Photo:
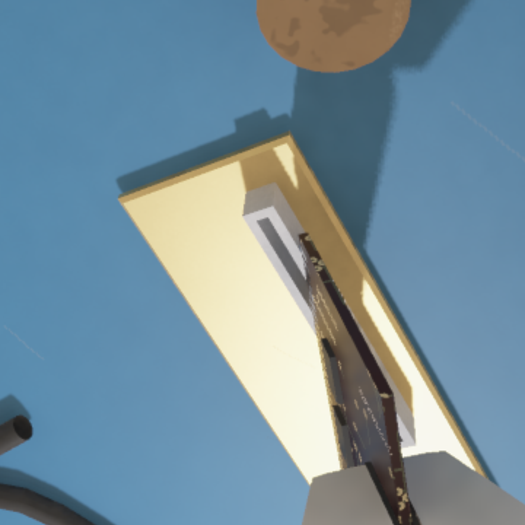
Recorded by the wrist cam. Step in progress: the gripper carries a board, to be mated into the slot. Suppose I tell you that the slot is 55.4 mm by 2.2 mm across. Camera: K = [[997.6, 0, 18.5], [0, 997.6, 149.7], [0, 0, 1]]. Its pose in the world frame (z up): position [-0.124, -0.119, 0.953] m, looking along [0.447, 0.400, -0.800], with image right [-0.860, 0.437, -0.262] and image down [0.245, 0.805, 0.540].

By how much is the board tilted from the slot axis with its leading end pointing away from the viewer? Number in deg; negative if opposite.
7.1
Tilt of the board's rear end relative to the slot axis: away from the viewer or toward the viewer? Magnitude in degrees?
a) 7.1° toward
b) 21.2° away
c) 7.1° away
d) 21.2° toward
a
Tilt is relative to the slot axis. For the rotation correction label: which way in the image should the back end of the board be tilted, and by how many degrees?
Left, 16.3°
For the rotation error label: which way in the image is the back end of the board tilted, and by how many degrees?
Right, 16.3°
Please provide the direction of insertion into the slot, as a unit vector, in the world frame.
[0.00, 0.00, -1.00]
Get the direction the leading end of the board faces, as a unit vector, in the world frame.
[0.30, 0.02, -0.95]
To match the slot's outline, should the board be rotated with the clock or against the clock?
against
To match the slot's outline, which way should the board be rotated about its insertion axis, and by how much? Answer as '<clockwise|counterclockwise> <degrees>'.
counterclockwise 17.3
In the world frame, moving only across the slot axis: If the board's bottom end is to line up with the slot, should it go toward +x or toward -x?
-x
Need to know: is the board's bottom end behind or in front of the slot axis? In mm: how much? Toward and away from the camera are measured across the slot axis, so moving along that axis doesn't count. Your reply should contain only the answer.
4 mm behind
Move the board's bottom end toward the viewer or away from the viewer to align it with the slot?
toward
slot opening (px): [333, 336]
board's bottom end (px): [325, 363]
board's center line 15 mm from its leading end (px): [351, 420]
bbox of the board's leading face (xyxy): [298, 235, 350, 477]
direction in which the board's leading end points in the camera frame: [0.00, -0.42, 0.91]
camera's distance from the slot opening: 18.6 cm
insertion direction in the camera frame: [0.26, -0.54, 0.80]
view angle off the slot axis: 42.8°
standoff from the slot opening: 2 mm
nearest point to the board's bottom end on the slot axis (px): [333, 346]
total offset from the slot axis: 4 mm
